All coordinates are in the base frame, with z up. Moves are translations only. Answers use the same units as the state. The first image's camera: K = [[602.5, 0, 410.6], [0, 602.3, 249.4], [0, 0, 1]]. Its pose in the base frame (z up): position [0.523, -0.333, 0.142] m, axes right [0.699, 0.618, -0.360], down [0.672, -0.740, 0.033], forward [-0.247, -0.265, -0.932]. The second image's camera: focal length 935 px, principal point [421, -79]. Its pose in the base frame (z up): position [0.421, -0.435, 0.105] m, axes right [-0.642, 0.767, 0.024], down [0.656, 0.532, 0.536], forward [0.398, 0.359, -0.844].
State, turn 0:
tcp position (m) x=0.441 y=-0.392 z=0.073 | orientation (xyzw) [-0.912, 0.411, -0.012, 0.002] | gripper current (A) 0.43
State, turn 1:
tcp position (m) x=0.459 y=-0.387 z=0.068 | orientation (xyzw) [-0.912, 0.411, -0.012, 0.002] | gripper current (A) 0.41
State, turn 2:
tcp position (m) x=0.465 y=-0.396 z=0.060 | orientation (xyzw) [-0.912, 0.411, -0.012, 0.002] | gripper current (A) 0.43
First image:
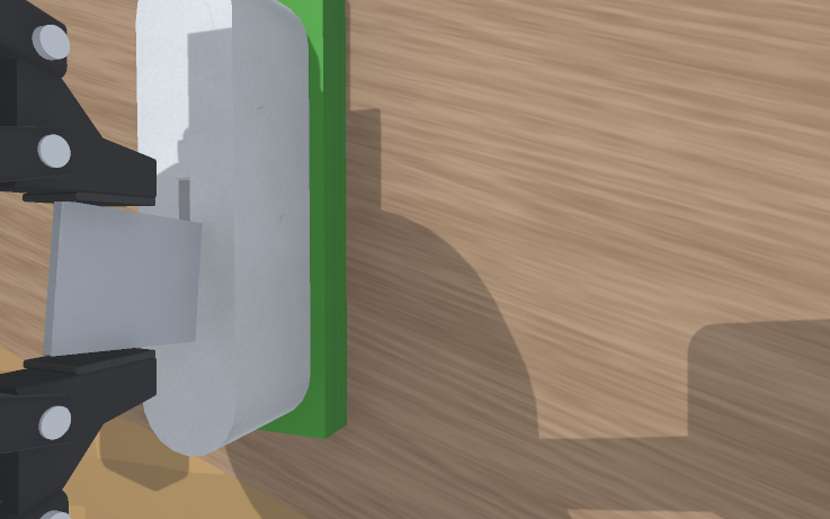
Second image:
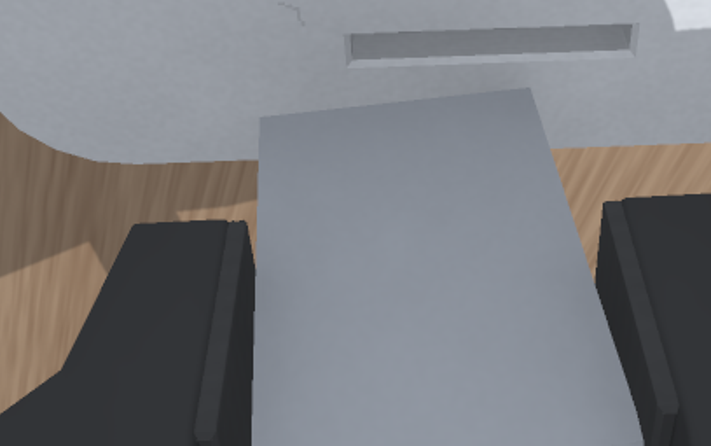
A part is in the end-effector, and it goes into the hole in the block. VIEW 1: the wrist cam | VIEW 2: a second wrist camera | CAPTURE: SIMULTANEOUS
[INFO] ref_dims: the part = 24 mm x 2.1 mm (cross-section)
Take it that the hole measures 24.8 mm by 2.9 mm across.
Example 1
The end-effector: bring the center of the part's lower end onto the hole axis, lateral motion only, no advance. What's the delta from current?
x=-0.009 y=0.003 z=0.000

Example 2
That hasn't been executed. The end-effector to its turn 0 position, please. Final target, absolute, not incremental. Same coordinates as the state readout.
x=0.441 y=-0.392 z=0.073
